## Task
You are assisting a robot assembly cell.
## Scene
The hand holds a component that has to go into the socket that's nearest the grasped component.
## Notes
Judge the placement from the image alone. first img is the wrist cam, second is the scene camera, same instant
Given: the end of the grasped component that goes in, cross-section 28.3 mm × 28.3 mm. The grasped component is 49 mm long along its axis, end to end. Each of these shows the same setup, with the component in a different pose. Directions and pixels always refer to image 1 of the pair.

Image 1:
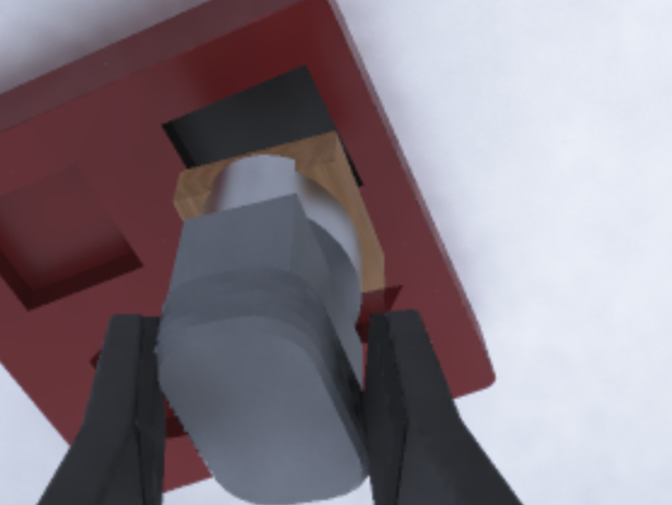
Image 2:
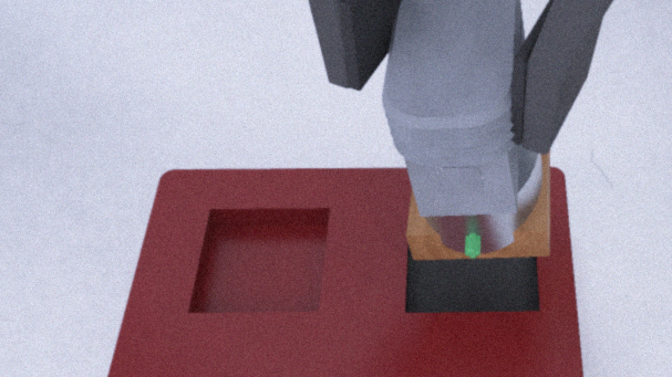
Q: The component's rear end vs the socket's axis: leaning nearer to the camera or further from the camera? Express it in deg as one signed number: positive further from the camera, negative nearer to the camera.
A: 2.2
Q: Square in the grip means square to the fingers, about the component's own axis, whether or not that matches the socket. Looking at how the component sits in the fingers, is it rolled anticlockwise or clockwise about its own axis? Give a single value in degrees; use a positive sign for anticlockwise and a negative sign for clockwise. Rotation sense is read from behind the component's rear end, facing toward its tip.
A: 21.0
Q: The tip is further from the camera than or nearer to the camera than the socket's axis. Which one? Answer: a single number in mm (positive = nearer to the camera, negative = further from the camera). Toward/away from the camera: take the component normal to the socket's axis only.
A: 0.6
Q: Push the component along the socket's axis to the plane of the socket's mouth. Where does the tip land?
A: [278, 151]
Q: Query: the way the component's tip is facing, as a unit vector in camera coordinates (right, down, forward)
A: [0.11, -0.61, 0.78]

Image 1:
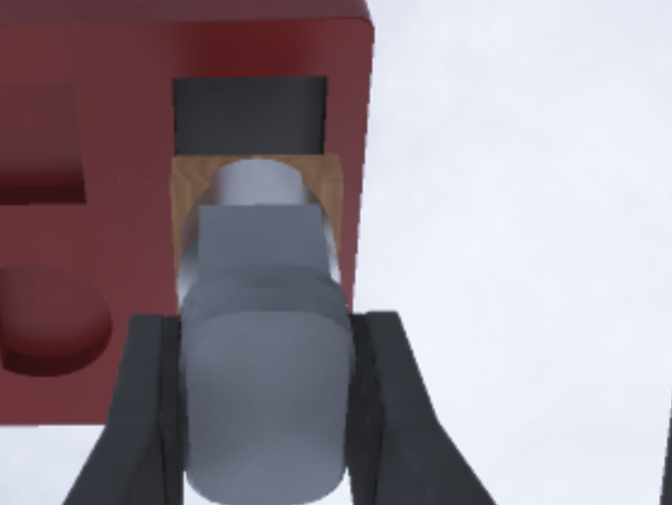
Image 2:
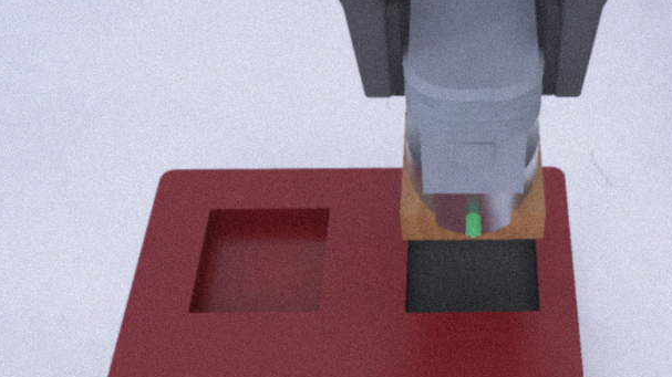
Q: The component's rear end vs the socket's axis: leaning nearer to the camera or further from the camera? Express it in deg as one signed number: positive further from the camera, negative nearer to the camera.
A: 0.0
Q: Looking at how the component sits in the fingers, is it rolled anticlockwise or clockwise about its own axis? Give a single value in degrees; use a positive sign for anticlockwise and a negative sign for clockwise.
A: 0.0
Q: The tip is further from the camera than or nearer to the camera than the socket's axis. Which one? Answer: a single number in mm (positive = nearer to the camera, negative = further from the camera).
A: 0.0
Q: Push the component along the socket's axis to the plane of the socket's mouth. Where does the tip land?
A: [249, 143]
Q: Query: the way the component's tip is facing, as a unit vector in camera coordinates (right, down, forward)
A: [-0.01, -0.58, 0.82]

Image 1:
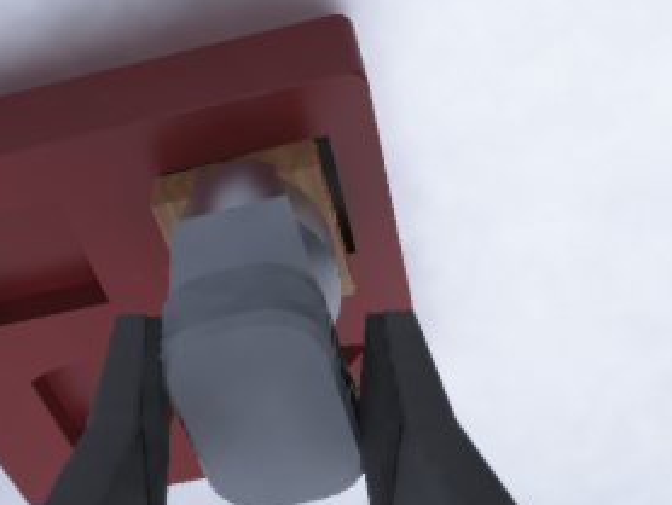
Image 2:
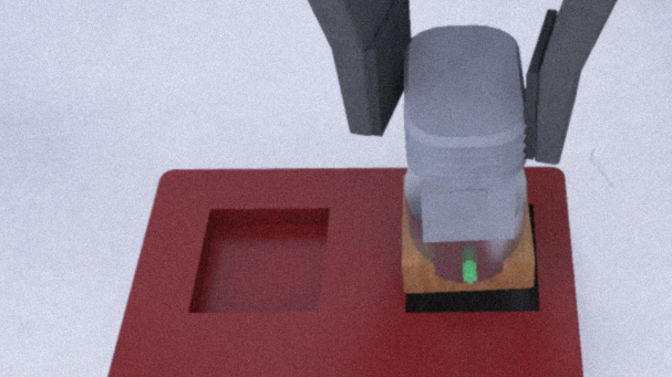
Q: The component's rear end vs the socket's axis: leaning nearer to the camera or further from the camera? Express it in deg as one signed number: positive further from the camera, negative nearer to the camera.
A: -7.8
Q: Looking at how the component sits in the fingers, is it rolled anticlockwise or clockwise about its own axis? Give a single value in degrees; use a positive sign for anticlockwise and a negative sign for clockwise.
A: 16.0
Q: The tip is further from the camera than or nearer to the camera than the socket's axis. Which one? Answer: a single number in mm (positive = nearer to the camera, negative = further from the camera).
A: 1.3
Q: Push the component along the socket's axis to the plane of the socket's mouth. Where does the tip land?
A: [253, 210]
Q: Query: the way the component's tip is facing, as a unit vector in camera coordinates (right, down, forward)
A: [-0.01, -0.58, 0.82]

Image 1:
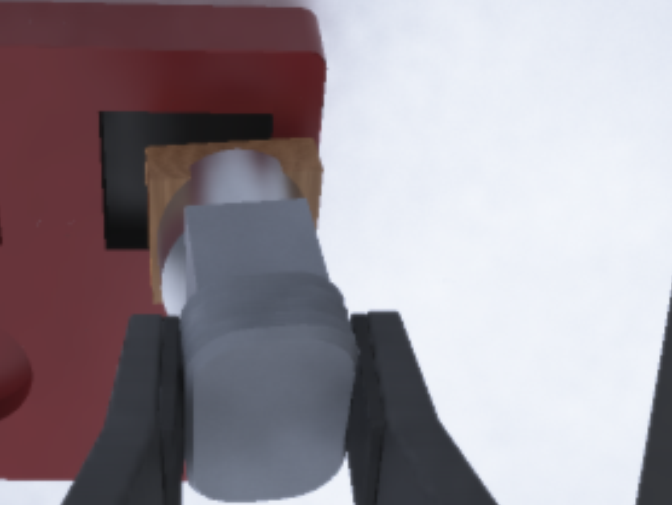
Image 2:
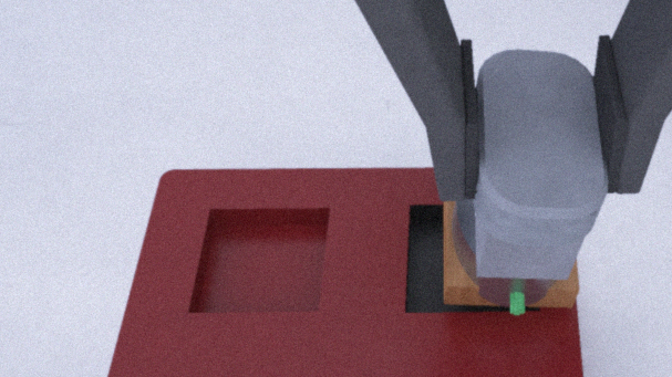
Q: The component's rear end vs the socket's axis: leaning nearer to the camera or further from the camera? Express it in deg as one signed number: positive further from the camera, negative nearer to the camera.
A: 5.6
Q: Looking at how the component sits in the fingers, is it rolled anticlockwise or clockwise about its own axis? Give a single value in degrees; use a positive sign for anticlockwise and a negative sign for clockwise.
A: -1.7
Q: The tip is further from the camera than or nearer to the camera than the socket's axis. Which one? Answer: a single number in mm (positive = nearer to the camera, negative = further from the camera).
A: -1.4
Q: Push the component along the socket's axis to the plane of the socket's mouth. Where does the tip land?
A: [227, 191]
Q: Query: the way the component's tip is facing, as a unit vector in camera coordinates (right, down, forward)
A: [-0.12, -0.65, 0.75]

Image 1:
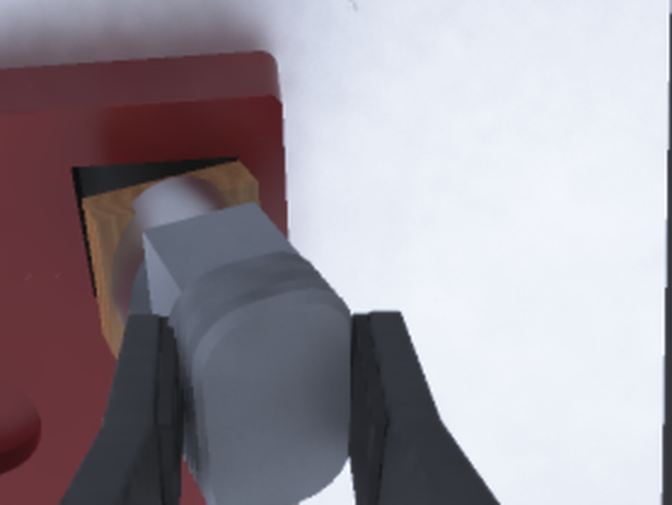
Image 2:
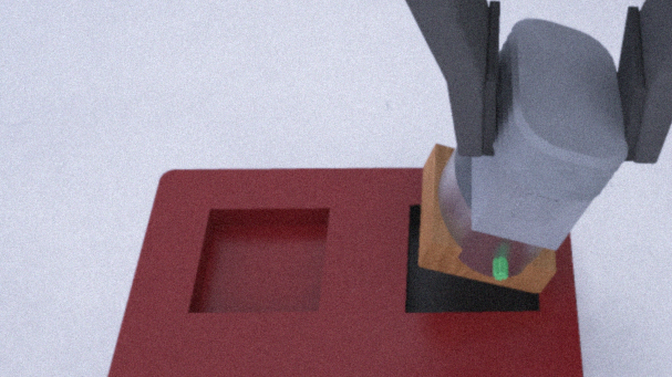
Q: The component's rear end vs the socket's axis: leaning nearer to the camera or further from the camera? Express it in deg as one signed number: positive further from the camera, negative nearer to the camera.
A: -6.1
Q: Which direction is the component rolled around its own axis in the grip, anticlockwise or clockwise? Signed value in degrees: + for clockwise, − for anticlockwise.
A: -3.0
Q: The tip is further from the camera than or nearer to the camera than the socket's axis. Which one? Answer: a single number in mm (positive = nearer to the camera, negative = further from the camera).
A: 1.9
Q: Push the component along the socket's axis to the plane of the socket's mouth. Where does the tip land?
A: [168, 222]
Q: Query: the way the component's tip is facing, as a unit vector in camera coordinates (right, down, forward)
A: [-0.37, -0.46, 0.81]
